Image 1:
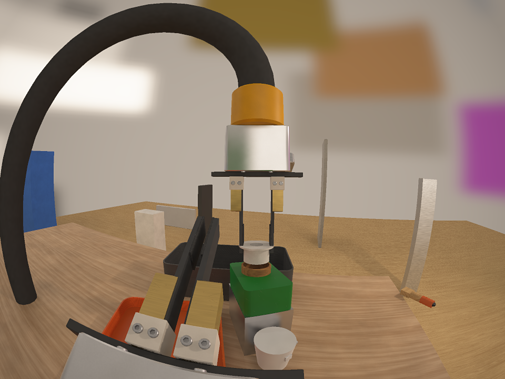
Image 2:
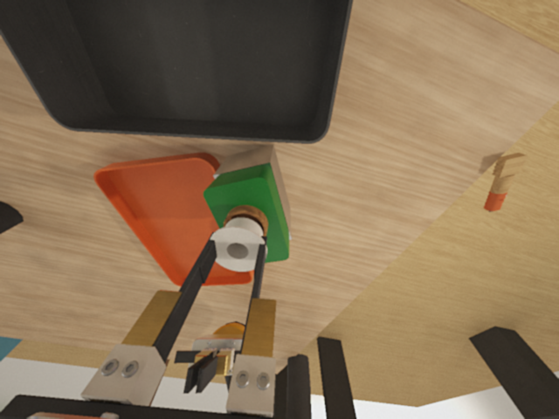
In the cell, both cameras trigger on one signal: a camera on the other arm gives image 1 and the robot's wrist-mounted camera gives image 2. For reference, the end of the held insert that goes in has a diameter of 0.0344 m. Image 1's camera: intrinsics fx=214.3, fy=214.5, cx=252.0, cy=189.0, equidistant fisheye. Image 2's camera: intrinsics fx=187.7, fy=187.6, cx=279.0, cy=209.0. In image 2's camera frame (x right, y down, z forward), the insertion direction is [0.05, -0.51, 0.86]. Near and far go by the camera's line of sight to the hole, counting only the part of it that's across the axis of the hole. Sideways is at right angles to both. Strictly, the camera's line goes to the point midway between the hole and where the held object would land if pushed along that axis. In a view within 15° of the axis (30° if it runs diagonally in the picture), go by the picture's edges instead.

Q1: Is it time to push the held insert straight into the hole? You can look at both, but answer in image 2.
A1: Yes. It's lined up and straight, so slide it straight in.
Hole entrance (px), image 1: (256, 264)
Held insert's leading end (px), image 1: (256, 260)
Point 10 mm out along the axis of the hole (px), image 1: (256, 257)
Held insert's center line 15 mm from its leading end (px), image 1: (256, 249)
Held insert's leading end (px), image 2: (243, 233)
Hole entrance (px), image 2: (245, 229)
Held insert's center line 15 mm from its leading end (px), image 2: (239, 245)
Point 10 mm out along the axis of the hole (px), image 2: (242, 236)
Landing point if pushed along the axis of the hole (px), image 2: (245, 229)
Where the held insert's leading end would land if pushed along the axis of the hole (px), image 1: (256, 264)
